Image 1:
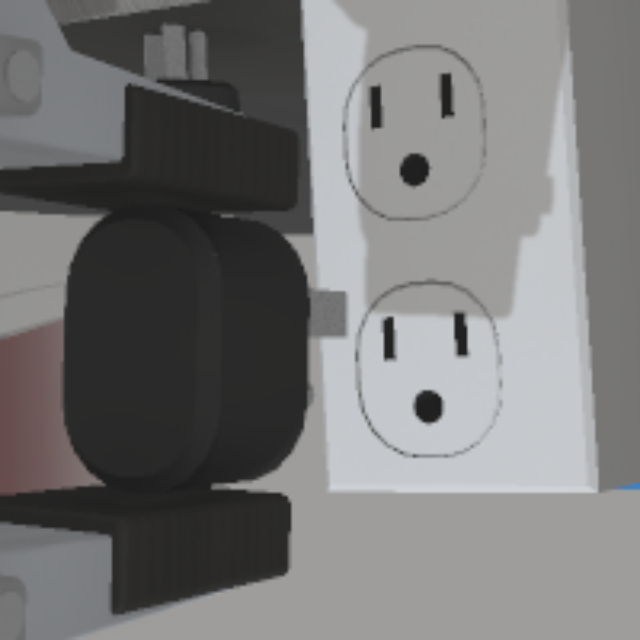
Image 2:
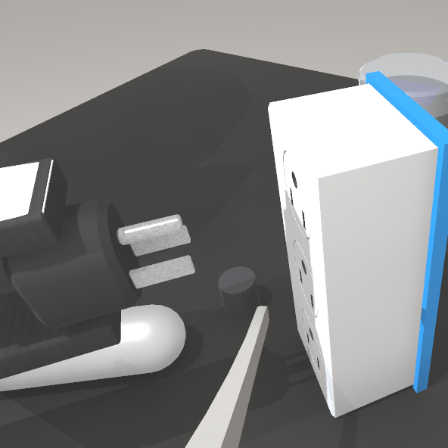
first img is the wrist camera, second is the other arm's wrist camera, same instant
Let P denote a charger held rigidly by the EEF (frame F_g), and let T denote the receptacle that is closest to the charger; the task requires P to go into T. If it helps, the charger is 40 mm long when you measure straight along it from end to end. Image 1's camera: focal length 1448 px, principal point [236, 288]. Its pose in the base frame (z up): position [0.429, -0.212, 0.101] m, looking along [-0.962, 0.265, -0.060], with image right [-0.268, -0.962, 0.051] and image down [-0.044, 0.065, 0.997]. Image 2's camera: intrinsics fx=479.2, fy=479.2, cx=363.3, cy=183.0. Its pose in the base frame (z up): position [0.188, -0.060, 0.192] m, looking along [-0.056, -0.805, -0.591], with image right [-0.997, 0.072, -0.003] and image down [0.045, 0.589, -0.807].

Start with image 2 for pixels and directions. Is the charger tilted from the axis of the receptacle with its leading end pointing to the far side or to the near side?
near side
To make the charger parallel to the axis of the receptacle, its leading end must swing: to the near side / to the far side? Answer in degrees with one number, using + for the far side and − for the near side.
+3
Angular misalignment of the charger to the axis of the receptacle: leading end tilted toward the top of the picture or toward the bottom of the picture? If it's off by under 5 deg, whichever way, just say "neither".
neither
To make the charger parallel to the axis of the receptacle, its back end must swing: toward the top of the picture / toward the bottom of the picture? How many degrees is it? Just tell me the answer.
1 deg down
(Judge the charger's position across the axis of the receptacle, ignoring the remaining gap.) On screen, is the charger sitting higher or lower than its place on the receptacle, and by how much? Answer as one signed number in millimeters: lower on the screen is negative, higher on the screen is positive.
-3.5 mm
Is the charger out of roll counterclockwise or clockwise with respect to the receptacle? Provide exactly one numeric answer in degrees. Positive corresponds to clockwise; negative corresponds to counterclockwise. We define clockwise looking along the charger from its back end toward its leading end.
+4
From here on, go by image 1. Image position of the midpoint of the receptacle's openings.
[426, 369]
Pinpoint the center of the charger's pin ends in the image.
[302, 351]
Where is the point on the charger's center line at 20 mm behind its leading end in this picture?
[224, 349]
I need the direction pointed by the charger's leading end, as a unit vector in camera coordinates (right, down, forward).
[0.53, 0.05, 0.85]
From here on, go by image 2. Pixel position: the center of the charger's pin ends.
[186, 236]
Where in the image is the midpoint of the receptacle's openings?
[296, 195]
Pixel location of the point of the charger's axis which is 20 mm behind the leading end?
[112, 255]
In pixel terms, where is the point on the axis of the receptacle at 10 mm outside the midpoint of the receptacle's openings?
[264, 203]
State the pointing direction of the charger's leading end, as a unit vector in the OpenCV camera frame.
[0.94, -0.23, 0.27]
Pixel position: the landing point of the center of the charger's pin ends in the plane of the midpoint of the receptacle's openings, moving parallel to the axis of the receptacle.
[298, 206]
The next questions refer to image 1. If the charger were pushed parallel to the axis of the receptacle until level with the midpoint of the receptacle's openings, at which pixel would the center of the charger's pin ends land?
[417, 348]
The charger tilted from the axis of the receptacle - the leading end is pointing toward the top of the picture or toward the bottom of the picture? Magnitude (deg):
1 deg down
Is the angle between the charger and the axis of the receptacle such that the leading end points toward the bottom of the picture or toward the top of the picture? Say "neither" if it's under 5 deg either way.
neither
